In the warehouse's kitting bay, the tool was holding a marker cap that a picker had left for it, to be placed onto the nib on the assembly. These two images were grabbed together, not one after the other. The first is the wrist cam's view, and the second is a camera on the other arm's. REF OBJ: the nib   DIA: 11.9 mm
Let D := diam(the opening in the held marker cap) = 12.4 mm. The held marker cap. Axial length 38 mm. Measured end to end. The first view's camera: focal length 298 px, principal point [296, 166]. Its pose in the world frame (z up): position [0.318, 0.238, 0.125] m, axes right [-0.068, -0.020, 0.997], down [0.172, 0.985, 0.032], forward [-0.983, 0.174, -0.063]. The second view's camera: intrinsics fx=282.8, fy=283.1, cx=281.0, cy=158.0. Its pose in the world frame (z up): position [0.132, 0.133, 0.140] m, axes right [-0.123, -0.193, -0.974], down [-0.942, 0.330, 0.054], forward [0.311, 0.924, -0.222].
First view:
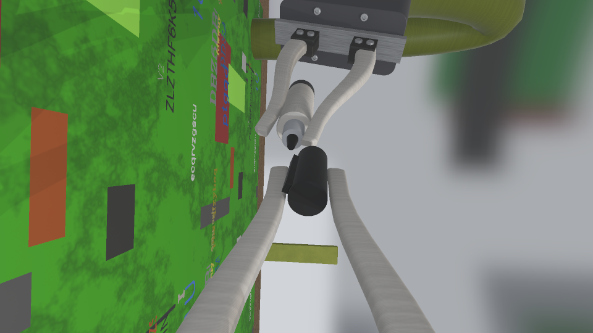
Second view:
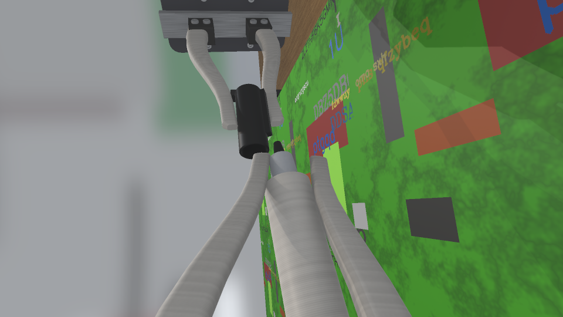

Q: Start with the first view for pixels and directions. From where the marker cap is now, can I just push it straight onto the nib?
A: Not yet. Tilt the marker cap's tail end 2.3 deg right and 4.9 deg away from the camera, pivoting on its leading end. Move the marker cap 11 mm left and 5 mm towards the camera. Then guide it straight on.
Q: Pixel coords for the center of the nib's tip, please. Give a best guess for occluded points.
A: [291, 146]
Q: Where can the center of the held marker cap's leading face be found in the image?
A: [312, 160]
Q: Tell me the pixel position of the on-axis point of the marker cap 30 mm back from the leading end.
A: [308, 189]
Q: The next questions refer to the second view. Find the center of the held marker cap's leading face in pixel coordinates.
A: [254, 151]
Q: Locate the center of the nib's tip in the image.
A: [277, 143]
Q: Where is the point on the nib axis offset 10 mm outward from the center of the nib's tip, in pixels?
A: [273, 127]
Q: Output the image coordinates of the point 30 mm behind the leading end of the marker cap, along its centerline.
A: [249, 104]
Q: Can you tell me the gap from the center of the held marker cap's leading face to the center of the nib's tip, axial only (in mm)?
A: 1 mm
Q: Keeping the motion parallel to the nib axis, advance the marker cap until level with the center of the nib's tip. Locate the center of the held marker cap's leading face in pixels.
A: [254, 152]
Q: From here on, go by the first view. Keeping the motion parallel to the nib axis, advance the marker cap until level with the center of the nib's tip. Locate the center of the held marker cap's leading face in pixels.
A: [312, 159]
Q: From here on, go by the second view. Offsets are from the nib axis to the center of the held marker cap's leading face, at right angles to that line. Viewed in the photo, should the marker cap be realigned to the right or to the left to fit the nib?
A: Right
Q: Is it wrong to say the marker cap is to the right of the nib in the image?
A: Yes
